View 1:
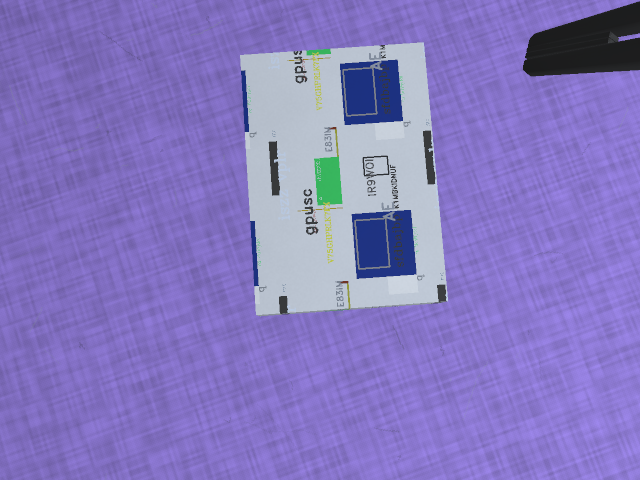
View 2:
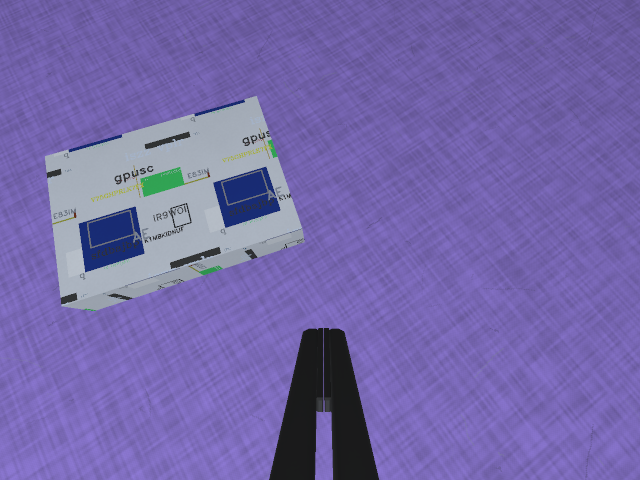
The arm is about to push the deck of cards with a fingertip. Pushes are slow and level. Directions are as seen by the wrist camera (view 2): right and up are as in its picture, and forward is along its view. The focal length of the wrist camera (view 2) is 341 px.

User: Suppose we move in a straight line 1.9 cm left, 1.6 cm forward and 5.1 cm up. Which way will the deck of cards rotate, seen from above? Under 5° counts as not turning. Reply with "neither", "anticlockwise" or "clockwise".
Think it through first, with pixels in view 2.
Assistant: The push goes from [323, 333] to [276, 195].
In view 2, it goes mostly up.
The center of mass is at [177, 200].
The push's line passes right of the center of mass.
Pushing up, right of the center of mass, turns it counterclockwise.
Answer: anticlockwise

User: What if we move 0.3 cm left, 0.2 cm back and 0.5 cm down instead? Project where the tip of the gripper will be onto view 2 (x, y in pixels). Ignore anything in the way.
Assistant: [314, 348]
